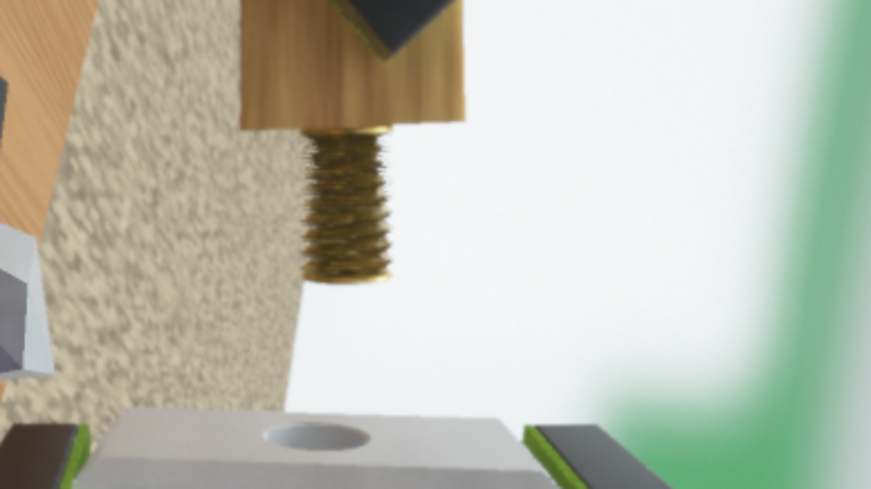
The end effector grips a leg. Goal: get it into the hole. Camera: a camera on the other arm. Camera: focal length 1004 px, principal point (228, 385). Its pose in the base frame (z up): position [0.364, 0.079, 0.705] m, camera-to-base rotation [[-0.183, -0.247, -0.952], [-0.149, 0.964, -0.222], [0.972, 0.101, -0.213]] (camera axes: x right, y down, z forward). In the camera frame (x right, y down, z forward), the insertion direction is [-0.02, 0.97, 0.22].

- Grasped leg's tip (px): (347, 278)
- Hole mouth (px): (317, 435)
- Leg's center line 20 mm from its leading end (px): (346, 78)
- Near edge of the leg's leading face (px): (347, 286)
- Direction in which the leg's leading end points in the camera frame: [0.04, 0.97, 0.25]
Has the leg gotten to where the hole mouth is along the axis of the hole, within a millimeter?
No
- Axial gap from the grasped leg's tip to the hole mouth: 17.4 mm
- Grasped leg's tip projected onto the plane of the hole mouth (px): (340, 439)
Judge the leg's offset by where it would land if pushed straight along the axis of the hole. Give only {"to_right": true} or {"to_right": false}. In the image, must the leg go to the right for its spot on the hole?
{"to_right": false}
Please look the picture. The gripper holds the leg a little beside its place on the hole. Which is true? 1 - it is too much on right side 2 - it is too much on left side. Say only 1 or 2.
1
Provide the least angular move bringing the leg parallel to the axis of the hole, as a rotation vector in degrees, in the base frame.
[-2, -1, -2]
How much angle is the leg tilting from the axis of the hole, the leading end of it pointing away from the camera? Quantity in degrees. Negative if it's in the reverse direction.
+2
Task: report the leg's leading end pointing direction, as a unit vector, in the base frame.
[-0.49, 0.87, 0.08]
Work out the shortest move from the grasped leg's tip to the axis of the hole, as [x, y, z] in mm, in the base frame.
[-0.6, -0.2, -2.6]
